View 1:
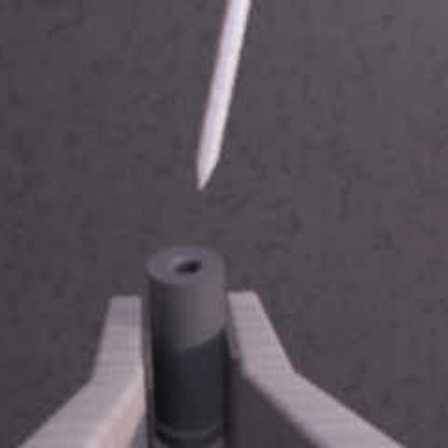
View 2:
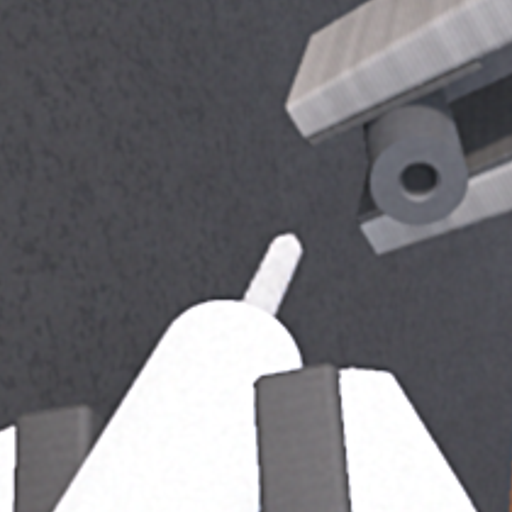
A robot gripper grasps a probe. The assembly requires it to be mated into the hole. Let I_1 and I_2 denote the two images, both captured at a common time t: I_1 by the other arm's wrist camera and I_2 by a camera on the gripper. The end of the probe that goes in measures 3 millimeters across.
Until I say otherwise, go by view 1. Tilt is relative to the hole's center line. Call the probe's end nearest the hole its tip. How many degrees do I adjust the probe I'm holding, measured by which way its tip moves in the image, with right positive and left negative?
11.1°

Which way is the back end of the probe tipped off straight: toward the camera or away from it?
The back end is tipped away from the camera.

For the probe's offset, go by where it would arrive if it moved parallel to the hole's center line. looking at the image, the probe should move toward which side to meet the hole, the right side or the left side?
the left side

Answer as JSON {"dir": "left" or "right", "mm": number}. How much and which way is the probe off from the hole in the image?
{"dir": "right", "mm": 2}

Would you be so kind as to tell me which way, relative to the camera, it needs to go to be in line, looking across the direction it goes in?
Toward the camera
